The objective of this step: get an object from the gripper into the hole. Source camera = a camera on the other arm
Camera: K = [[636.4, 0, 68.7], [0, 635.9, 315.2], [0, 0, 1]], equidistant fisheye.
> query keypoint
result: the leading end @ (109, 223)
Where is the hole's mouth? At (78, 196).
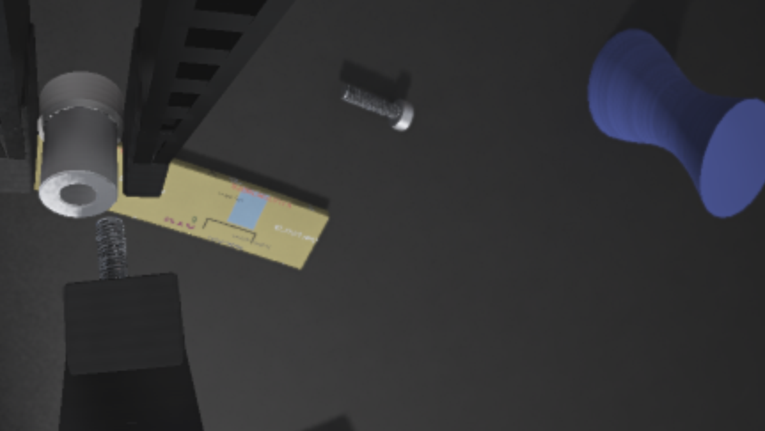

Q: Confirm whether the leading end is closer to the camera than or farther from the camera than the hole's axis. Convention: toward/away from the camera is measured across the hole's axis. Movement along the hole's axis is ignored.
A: Farther
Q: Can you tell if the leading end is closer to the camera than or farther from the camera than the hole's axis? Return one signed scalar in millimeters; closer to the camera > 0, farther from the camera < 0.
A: -7.2
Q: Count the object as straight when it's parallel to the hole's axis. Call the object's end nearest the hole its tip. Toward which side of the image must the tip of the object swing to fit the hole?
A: Right
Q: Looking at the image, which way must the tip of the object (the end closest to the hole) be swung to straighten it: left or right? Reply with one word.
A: right
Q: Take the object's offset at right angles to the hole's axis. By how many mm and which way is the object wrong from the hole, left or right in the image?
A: 6.5 mm right
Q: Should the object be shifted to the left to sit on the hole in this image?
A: Yes
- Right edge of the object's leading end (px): (123, 222)
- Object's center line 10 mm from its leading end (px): (113, 266)
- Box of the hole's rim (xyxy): [59, 184, 96, 206]
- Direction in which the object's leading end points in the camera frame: [-0.04, -0.94, 0.33]
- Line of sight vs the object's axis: 63°
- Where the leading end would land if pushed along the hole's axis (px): (109, 217)
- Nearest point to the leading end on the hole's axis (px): (78, 202)
